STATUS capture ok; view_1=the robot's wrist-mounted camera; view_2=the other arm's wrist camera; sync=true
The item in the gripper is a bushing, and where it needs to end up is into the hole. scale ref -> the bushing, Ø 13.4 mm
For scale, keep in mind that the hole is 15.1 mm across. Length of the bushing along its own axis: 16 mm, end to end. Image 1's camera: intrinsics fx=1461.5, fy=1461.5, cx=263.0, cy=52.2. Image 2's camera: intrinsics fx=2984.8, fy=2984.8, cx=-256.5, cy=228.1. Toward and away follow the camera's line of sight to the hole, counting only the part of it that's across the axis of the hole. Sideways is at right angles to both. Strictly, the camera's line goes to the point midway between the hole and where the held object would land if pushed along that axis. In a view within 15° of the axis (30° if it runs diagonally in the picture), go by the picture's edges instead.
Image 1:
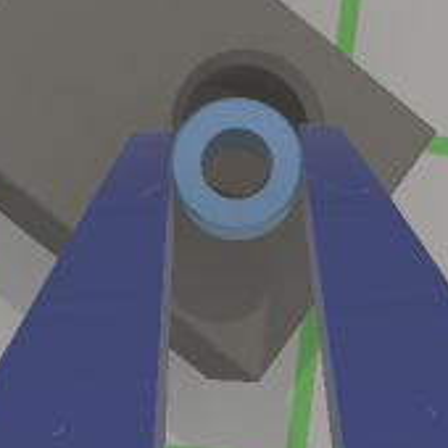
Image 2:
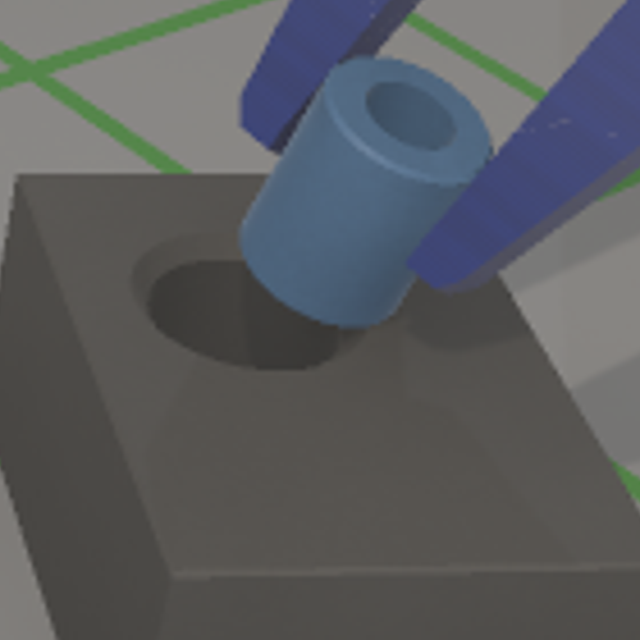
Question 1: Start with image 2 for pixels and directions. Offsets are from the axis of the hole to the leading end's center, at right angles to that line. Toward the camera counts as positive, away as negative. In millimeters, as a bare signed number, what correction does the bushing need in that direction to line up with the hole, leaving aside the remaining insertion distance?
4.4
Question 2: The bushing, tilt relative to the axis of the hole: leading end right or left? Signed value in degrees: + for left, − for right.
14
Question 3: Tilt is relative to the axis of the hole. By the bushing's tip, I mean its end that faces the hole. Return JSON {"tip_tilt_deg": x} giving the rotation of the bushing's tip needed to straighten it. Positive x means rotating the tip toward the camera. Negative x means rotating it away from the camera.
{"tip_tilt_deg": 7}
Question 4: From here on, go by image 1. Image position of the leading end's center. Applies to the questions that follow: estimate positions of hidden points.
[237, 179]
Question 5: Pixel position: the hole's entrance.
[249, 127]
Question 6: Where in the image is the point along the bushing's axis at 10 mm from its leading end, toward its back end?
[237, 169]
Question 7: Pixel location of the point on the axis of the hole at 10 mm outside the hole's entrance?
[274, 113]
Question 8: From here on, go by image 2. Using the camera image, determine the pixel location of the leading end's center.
[320, 262]
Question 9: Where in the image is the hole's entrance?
[249, 299]
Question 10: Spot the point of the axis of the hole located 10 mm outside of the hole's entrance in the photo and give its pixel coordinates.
[274, 189]
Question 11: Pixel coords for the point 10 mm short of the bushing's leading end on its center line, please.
[376, 170]
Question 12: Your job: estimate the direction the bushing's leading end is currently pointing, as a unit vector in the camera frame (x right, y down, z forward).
[-0.29, 0.69, 0.67]
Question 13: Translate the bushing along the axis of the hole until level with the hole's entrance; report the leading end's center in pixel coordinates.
[315, 282]
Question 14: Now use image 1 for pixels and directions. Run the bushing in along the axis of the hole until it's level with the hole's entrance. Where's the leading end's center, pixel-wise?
[233, 181]
